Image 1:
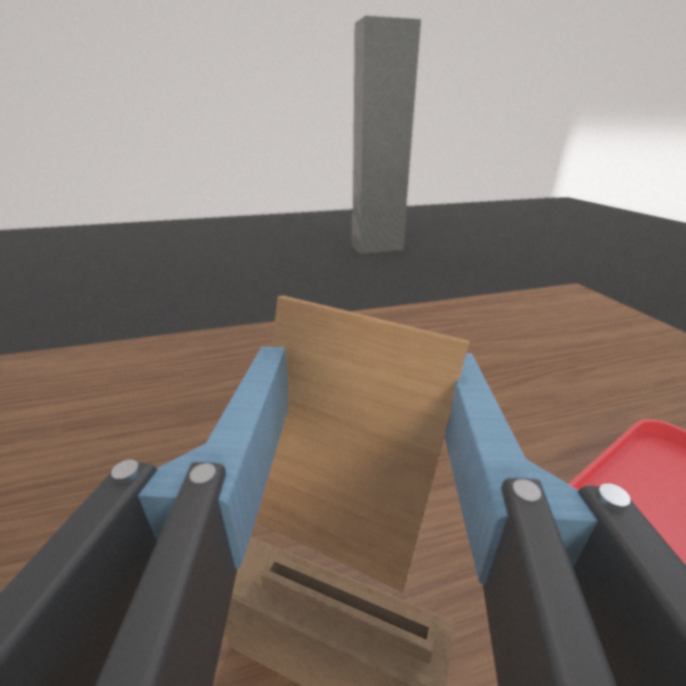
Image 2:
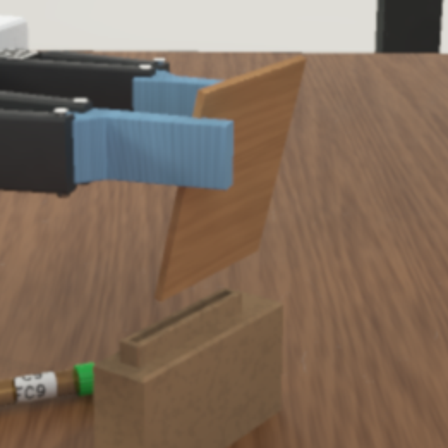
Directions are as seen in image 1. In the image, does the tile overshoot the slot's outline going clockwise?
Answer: Yes.
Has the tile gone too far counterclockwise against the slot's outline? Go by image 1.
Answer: No
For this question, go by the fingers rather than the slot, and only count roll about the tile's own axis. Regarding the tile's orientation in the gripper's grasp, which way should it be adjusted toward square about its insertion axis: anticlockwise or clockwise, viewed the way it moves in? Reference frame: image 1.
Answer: Anticlockwise
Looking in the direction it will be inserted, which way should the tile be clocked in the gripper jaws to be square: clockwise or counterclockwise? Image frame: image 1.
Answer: Counterclockwise
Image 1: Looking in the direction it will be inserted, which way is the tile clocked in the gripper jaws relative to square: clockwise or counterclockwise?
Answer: Clockwise
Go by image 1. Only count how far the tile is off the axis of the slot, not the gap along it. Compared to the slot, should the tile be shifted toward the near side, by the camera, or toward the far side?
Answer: Toward the near side, 8.0 mm.
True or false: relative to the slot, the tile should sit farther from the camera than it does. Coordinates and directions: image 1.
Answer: False
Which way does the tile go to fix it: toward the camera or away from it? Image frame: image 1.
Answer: Toward the camera, 8.0 mm.
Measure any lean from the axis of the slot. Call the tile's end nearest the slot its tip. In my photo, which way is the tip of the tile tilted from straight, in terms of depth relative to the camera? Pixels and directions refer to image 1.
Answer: Toward the camera
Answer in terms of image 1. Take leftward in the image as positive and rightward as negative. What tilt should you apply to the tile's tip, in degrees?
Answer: -10°
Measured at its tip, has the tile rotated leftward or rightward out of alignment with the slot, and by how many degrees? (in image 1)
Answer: Leftward, 10°
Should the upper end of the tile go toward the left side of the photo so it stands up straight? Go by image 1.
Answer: Yes
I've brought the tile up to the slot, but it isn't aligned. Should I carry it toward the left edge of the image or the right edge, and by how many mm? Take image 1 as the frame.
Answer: The right edge, 6.8 mm
